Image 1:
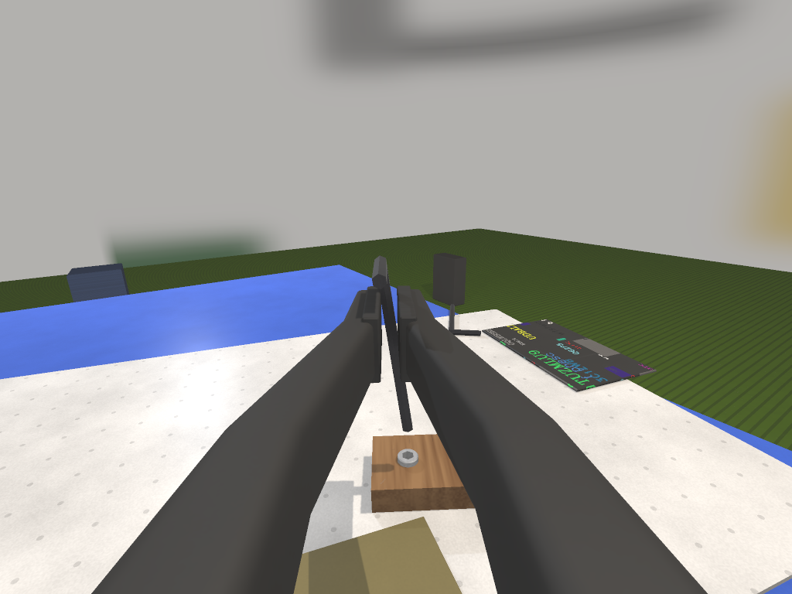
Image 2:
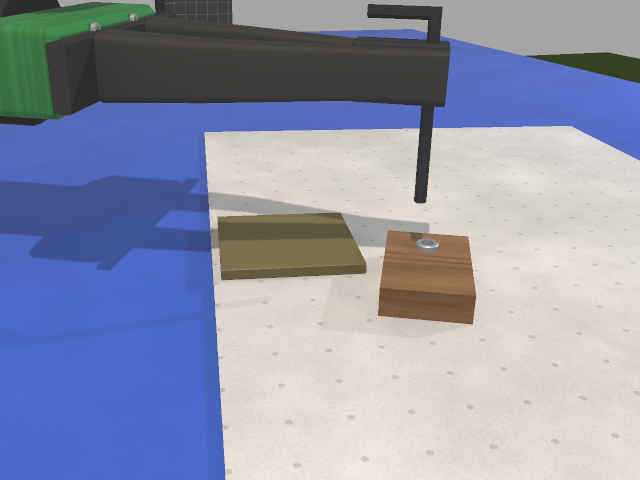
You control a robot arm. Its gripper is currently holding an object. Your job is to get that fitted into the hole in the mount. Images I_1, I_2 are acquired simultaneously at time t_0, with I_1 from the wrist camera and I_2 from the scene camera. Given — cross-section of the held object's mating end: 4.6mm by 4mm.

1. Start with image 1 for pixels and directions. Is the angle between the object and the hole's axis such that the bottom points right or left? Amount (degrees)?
right, 8°

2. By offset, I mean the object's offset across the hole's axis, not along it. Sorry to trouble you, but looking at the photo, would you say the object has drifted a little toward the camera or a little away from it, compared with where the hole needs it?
toward

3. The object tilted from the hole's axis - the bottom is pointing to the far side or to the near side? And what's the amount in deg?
far side, 1°
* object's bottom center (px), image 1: (407, 429)
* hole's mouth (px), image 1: (407, 455)
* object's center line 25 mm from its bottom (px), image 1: (398, 372)
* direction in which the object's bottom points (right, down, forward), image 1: [0.15, 0.94, 0.31]
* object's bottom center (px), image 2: (420, 202)
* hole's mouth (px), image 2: (427, 242)
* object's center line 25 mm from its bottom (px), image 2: (425, 135)
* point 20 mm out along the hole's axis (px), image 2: (432, 192)
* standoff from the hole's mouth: 15.7 mm
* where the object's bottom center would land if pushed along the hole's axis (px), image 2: (416, 241)
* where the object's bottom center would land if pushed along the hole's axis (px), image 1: (408, 462)
